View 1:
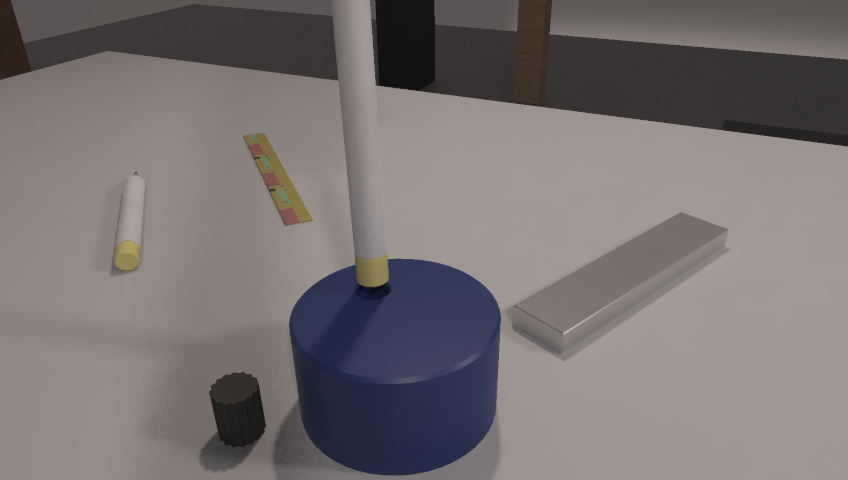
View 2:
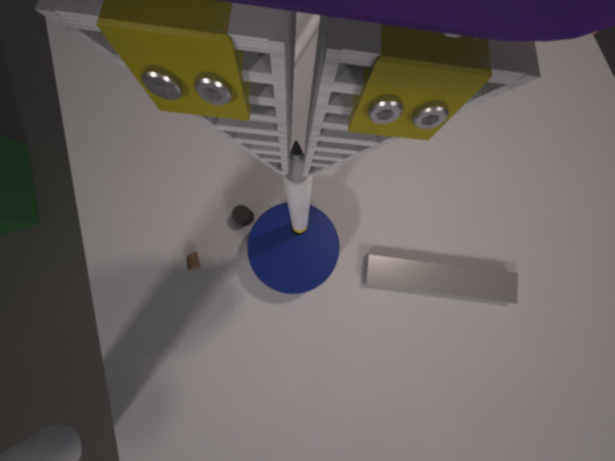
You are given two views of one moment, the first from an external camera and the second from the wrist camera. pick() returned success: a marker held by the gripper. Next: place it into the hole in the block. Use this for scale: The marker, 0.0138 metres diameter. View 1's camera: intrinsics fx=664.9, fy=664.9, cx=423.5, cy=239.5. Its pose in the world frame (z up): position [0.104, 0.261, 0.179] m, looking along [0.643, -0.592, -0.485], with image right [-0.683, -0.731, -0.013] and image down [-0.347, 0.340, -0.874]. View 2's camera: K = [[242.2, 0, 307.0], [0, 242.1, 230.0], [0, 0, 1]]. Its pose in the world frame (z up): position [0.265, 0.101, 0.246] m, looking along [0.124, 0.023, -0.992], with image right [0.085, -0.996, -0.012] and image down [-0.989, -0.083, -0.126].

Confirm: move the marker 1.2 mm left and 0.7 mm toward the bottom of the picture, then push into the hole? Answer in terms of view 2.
Not yet. Tilt the marker's top 3.7 degrees toward the bottom of the picture, pivoting on its leading end. Then make that move, and guide it straight in.
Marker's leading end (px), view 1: (373, 280)
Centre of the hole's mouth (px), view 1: (372, 289)
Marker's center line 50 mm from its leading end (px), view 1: (364, 170)
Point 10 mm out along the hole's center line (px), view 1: (371, 269)
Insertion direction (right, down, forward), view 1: [0.01, 0.87, 0.49]
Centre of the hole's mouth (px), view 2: (298, 226)
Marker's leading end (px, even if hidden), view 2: (299, 225)
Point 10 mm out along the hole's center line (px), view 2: (298, 225)
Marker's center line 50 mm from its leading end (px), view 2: (299, 211)
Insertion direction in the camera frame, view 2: [0.01, 0.13, 0.99]
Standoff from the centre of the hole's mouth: 3.4 mm
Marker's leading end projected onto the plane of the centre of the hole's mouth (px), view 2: (299, 226)
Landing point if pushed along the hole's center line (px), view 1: (373, 287)
